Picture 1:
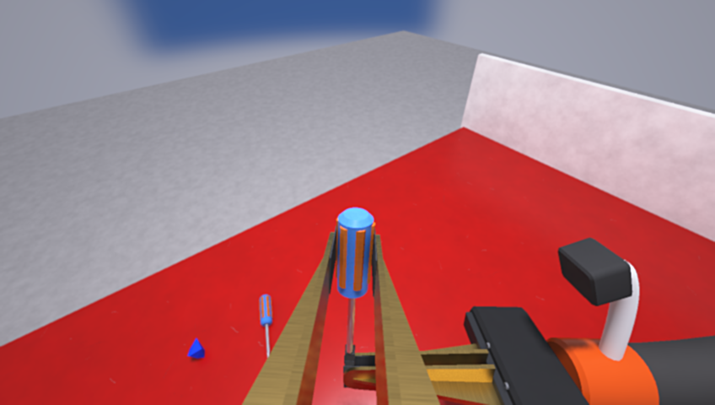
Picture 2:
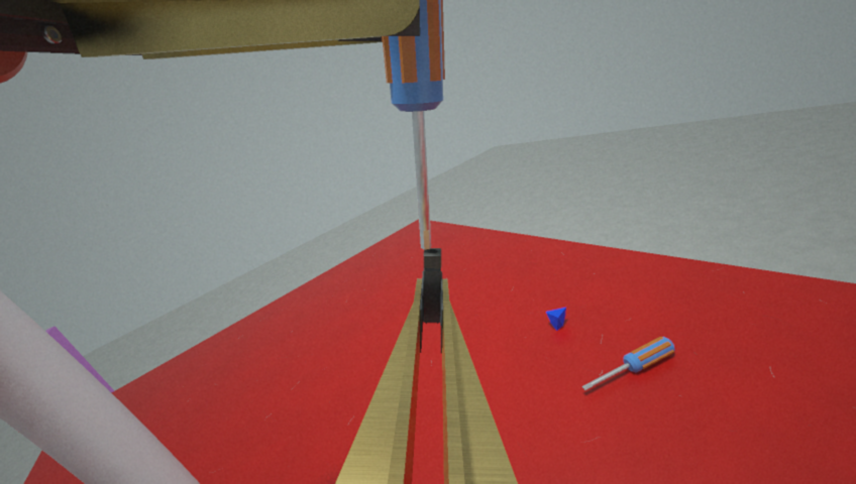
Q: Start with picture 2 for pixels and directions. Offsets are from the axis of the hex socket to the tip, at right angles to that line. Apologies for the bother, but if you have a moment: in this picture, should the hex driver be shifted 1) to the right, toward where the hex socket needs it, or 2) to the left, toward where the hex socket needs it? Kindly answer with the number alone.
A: 1

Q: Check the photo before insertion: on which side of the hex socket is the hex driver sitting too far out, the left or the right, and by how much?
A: The left, 3 mm

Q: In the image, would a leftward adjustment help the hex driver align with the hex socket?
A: No

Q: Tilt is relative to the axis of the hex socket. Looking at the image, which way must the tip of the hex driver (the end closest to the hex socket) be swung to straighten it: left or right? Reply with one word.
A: left

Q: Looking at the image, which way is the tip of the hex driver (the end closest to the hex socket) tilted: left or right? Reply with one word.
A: right

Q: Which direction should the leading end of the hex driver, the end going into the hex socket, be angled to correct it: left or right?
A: left
